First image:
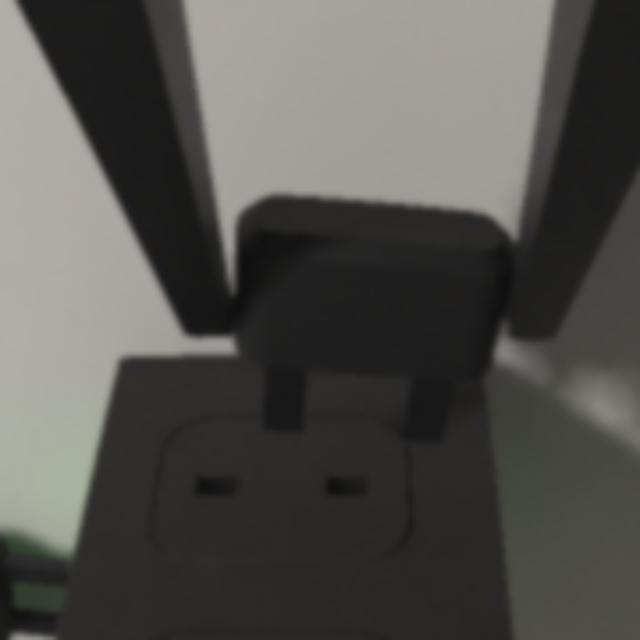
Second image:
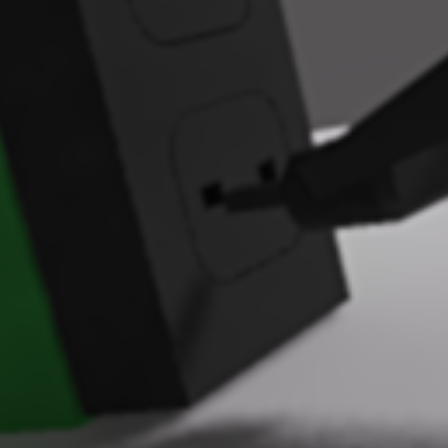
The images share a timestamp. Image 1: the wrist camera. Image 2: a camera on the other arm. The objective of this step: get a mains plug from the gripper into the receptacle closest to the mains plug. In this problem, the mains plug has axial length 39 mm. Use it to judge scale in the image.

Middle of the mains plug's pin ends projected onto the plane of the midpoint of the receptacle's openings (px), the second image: (210, 195)
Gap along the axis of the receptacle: 13 mm
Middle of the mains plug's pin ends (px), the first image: (353, 430)
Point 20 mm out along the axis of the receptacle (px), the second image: (325, 171)
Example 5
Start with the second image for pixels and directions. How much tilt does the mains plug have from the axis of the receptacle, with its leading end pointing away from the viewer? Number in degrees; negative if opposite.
+5
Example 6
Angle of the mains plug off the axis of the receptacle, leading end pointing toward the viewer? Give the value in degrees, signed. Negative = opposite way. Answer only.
-5
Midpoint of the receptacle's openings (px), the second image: (241, 184)
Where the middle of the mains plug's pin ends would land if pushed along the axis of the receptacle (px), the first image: (353, 486)
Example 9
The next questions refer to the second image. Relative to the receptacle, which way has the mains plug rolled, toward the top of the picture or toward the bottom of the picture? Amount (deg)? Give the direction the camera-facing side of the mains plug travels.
Up, 1 degree
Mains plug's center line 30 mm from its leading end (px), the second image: (396, 168)
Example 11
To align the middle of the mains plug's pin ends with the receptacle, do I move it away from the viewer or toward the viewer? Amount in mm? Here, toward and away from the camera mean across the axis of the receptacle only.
Away, 12 mm
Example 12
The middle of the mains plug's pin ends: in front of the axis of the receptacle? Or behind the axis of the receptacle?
In front
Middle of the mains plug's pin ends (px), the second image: (265, 186)
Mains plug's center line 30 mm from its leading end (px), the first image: (371, 276)
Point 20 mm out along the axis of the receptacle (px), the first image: (275, 395)
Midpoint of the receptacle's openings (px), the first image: (282, 484)
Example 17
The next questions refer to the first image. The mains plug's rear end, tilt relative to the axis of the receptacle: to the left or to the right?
Right
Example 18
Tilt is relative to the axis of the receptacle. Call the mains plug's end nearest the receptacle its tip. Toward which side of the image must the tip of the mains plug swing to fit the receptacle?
Right
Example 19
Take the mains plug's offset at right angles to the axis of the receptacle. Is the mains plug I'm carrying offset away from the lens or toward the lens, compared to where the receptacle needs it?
It's offset toward the lens.
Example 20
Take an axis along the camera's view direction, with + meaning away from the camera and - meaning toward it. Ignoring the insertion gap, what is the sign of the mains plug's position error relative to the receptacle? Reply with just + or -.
-
